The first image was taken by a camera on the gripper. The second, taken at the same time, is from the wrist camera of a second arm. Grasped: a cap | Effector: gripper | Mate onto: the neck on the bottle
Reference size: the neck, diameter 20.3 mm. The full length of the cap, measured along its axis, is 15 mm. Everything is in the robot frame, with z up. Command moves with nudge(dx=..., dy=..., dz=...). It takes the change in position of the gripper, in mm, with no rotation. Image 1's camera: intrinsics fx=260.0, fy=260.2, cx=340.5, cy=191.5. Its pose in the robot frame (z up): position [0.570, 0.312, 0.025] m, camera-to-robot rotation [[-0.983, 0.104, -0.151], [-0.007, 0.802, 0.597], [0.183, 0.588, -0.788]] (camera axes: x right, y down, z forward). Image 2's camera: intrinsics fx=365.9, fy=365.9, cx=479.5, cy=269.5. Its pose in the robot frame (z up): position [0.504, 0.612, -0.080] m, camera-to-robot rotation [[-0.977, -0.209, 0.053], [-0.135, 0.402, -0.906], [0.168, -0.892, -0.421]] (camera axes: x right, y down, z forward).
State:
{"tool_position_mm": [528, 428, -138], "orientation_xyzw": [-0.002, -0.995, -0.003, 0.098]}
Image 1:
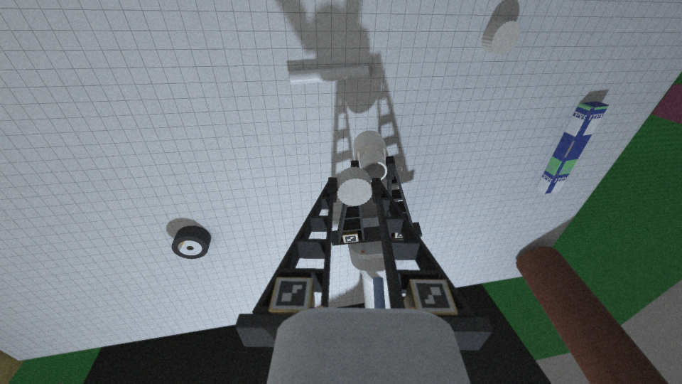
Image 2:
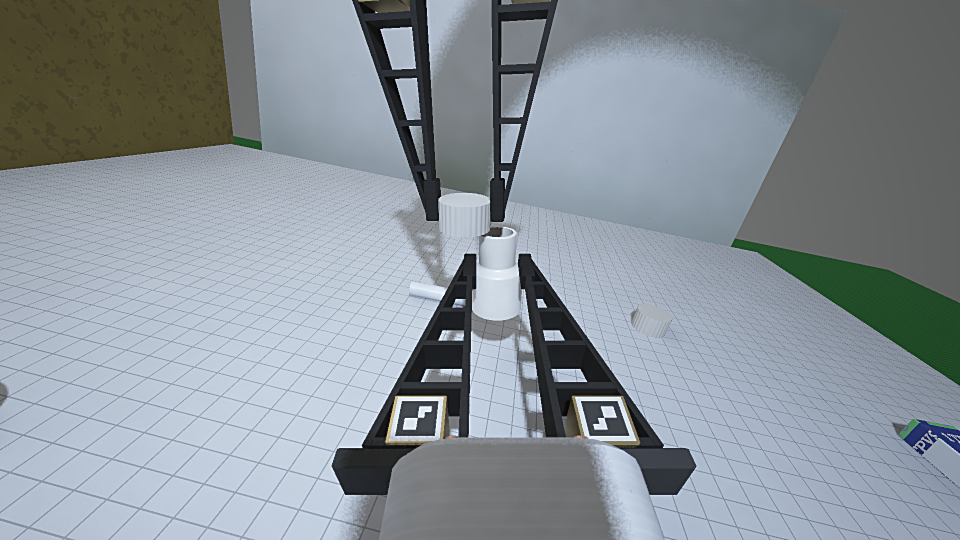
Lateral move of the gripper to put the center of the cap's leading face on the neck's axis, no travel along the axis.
nudge(dx=-17, dy=-6, dz=3)
